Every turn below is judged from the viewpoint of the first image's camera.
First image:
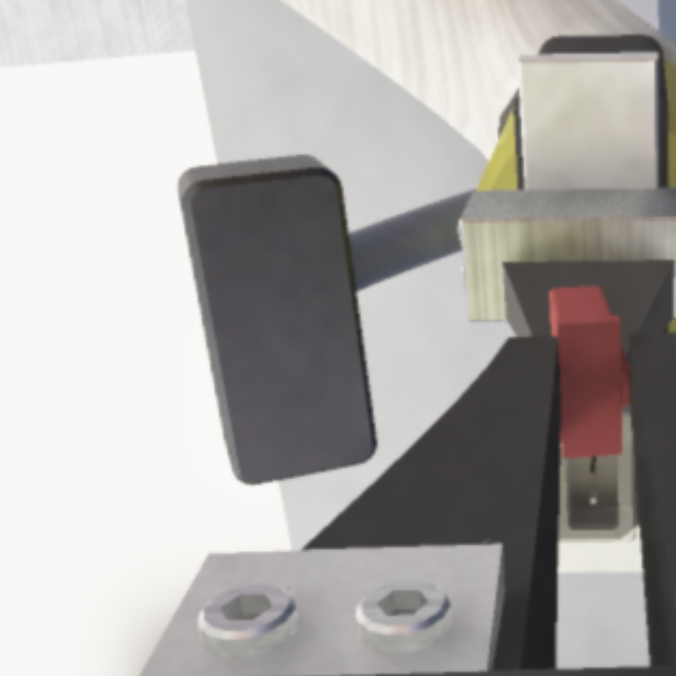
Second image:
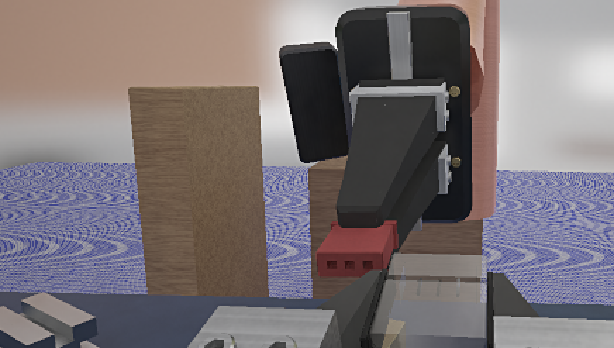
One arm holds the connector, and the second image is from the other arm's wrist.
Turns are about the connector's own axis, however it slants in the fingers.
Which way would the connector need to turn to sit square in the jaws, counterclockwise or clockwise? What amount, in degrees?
0°
